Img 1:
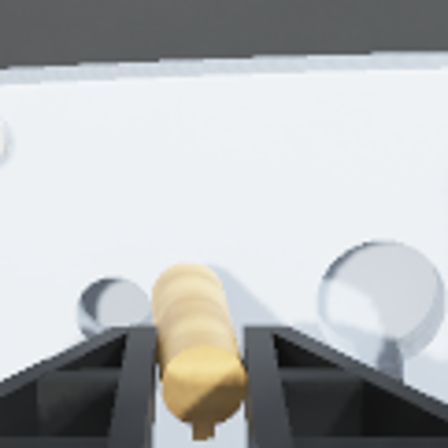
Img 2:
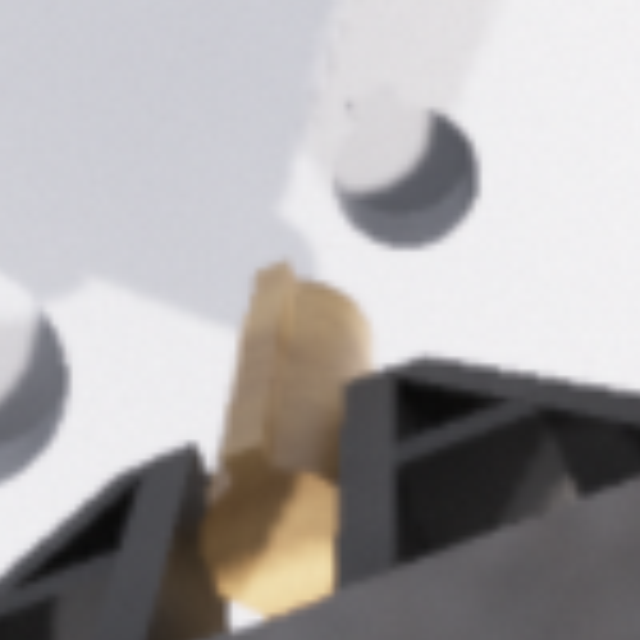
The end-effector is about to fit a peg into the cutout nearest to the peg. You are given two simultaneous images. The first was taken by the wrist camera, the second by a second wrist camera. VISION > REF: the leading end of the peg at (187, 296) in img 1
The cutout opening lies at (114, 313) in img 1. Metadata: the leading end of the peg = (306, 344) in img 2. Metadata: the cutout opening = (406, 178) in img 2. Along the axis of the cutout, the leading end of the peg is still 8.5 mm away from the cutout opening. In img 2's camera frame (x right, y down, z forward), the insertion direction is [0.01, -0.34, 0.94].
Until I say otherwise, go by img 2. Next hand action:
Tilt the peg's back end 3° to the right, pivoting on its leading end. Roll it 2° anticlockwise, as seen from its back end. Move the peg 6.5 mm to the right and 6.4 mm nearer to the camera. Then guide it straight in.
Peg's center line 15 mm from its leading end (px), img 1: (195, 341)
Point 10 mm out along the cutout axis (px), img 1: (109, 342)
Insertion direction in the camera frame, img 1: [0.01, -0.31, 0.95]
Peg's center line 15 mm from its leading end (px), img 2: (293, 443)
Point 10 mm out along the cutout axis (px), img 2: (415, 225)
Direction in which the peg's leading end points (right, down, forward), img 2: [0.06, -0.36, 0.93]
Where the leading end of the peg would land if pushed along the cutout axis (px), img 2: (303, 298)
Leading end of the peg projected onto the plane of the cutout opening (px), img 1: (188, 274)
